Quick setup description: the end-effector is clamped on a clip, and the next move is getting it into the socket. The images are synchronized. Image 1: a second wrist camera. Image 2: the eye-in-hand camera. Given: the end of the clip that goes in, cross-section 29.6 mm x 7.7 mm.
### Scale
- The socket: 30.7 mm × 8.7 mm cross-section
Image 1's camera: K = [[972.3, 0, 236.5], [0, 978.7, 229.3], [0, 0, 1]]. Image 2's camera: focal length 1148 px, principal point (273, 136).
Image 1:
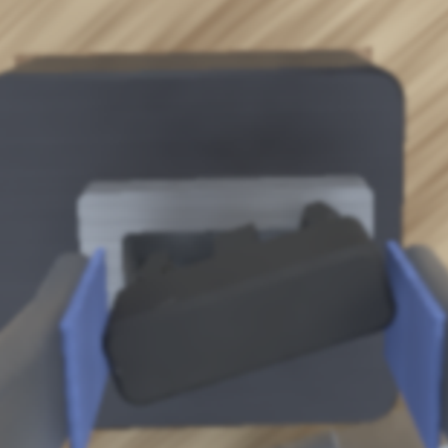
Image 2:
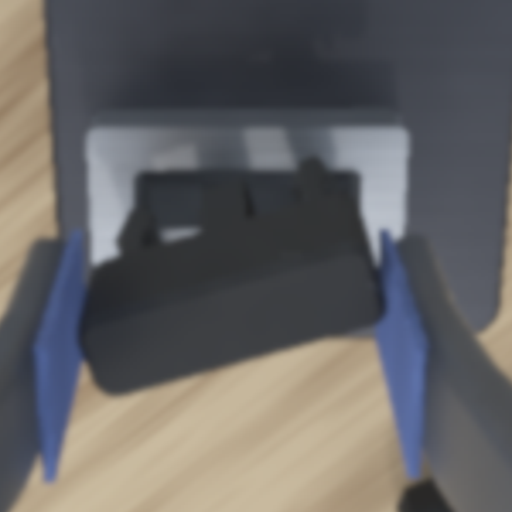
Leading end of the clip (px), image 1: (242, 251)
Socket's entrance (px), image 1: (227, 259)
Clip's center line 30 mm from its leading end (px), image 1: (248, 321)
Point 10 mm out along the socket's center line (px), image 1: (227, 279)
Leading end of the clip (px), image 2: (231, 207)
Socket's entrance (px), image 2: (248, 199)
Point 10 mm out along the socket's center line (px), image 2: (249, 230)
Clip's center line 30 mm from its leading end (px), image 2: (231, 313)
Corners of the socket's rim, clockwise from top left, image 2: (132, 169), (363, 168), (360, 228), (134, 230)
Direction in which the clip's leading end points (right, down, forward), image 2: [-0.04, -0.33, 0.94]
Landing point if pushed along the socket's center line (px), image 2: (231, 207)
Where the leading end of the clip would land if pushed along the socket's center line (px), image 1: (242, 251)
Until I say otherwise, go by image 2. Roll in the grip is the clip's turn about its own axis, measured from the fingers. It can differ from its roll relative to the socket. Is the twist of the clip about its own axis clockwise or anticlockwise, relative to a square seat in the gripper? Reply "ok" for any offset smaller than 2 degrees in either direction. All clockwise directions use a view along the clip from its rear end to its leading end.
Anticlockwise
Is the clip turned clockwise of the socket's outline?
No.
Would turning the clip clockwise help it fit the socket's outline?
Yes.
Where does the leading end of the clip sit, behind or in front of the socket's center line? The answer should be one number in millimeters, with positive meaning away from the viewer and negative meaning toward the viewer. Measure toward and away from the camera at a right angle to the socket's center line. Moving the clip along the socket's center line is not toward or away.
1.0
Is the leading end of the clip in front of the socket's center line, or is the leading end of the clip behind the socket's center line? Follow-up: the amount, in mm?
Behind, 1.0 mm
